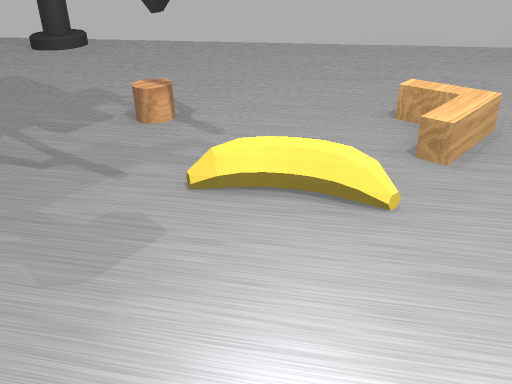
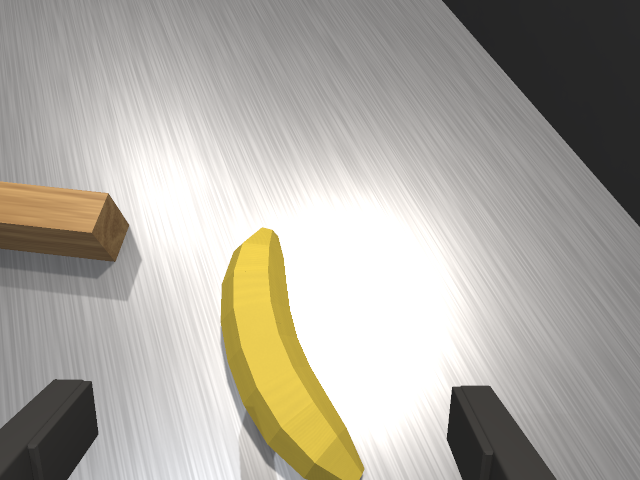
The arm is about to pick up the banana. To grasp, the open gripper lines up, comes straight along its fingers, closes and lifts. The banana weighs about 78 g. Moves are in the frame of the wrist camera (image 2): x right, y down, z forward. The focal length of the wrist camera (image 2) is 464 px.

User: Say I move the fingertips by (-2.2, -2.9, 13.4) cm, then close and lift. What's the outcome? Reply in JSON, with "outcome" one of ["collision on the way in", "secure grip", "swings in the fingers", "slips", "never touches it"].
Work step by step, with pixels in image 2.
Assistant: Open fingertips: (176, 259) and (335, 262)
Their height above the table: 1.7 cm
Way in: clear.
The fingers overlap it by 2.5 cm from their tips.
Width at the pads: 3.1 cm
Once gripped, the pads press on it about 15° from head-on.
Weight: about 78 g
Center of mass: (273, 347)
The pads can hold that.
Answer: {"outcome": "secure grip"}
